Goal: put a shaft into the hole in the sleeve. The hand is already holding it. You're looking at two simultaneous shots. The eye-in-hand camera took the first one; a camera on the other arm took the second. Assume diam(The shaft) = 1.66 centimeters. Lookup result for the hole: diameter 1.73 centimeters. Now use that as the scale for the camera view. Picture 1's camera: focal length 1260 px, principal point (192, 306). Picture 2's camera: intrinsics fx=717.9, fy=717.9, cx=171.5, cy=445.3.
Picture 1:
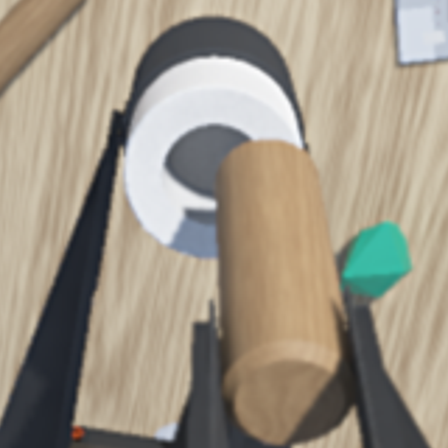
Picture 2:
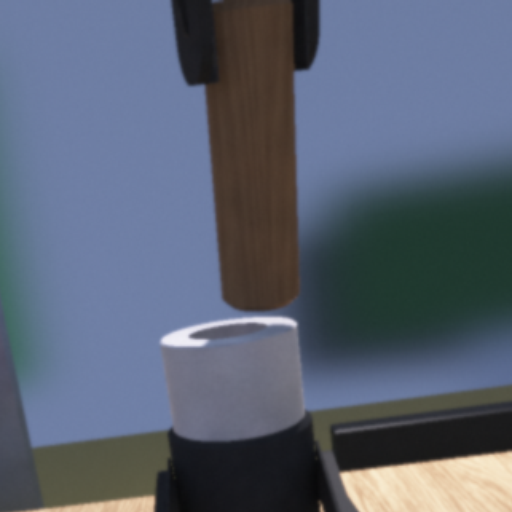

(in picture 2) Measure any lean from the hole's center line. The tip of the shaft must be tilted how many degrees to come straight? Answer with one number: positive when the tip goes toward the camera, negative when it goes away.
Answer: +11°
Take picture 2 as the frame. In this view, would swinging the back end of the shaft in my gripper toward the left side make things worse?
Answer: No
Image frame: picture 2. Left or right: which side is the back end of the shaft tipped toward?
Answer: Right
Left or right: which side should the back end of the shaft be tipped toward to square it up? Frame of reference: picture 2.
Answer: Left
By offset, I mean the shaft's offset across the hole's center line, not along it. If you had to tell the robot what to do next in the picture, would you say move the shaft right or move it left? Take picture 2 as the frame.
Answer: I'd say move it left.
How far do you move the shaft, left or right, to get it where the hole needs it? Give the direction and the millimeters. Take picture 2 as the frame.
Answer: 8 mm left
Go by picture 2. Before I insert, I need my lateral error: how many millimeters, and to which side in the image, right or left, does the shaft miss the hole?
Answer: 8 mm, right
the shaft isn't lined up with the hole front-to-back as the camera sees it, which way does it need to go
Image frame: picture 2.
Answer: forward, toward the camera
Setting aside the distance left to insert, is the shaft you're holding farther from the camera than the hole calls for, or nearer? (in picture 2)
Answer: Farther
